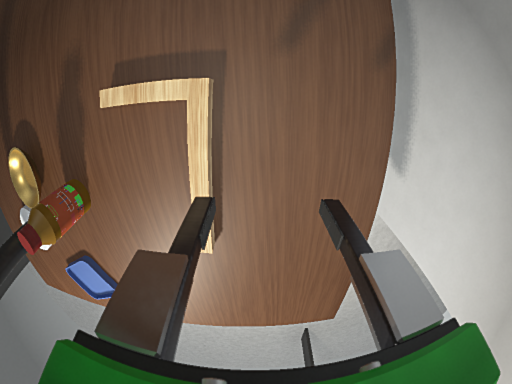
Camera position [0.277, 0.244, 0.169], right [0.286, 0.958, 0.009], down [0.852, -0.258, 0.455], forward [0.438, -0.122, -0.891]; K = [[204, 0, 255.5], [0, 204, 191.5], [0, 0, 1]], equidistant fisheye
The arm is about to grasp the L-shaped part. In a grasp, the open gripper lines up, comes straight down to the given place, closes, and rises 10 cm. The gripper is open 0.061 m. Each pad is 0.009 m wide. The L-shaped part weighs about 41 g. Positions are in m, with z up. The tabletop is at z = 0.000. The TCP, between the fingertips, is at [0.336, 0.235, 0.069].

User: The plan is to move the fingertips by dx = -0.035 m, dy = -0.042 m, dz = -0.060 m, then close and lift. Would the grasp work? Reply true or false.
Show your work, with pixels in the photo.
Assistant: Open fingertips: [167, 145] and [239, 144]
Their height above the table: 0.009 m
Way in: clear.
The fingers overlap it by 0.007 m from their tips.
Width at the pads: 0.015 m
Once gripped, the pads press on it head-on.
Weight: about 41 g
Center of mass: [180, 148], 0.018 m horizontally from the middle of where it's gripped
The pads can hold that.
Answer: true

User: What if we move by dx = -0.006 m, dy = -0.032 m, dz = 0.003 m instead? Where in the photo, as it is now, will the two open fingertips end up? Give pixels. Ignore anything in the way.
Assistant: [163, 209] and [264, 213]

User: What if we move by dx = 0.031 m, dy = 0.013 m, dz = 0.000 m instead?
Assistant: [252, 239] and [341, 237]

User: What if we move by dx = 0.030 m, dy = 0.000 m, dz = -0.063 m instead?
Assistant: [239, 195] and [305, 196]

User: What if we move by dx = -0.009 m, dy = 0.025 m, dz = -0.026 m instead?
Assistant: [252, 163] and [340, 166]
